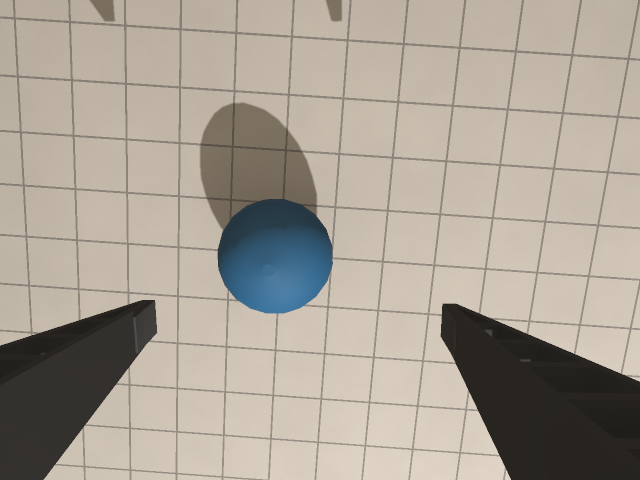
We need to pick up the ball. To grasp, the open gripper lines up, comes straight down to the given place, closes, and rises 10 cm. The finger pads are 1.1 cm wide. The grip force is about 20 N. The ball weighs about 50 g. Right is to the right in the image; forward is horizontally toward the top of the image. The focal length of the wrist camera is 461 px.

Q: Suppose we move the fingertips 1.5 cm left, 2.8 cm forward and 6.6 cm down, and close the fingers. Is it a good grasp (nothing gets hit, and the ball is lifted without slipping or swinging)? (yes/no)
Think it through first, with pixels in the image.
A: Open fingertips: (172, 206) and (375, 208)
Their height above the table: 3.4 cm
Way in: clear.
The fingers overlap it by 1.2 cm from their tips.
They meet a corner or a slope.
That's too steep for friction to hold.
Answer: no

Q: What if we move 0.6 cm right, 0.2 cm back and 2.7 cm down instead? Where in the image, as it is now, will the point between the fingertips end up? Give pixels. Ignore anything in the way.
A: (317, 299)

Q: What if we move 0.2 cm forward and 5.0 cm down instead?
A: (306, 273)
